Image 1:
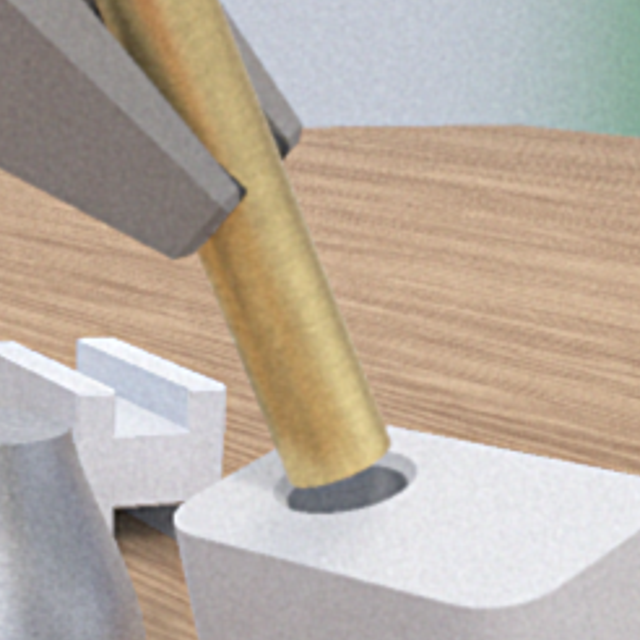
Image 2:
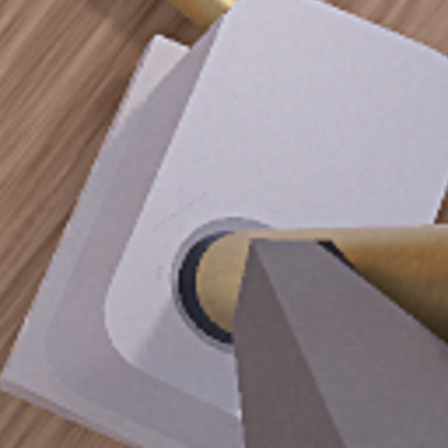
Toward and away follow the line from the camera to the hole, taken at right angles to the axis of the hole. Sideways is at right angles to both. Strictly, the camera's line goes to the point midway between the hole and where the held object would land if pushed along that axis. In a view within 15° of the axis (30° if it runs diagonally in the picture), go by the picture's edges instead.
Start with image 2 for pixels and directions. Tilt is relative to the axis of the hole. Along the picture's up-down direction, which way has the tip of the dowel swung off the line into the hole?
Upward
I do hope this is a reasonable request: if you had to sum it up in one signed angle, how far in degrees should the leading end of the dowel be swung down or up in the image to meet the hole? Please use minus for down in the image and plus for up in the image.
-10°
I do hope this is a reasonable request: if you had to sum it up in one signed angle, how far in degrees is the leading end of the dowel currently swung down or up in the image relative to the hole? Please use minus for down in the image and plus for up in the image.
+10°
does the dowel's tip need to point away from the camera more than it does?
no
